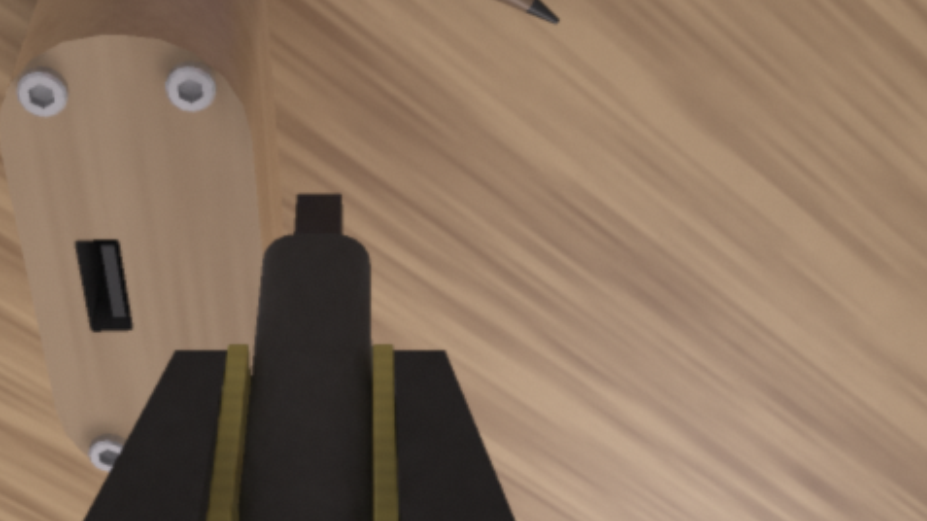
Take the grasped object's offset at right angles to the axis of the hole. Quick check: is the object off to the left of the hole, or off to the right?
It's off to the right.

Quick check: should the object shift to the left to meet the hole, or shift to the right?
It should shift to the left.

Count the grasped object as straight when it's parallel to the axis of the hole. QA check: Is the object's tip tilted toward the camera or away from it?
The tip is tilted 3° away from the camera.

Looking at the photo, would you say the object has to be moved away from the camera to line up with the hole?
Yes

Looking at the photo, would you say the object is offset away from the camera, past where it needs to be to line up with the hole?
No

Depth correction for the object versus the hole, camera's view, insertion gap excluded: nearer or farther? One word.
farther
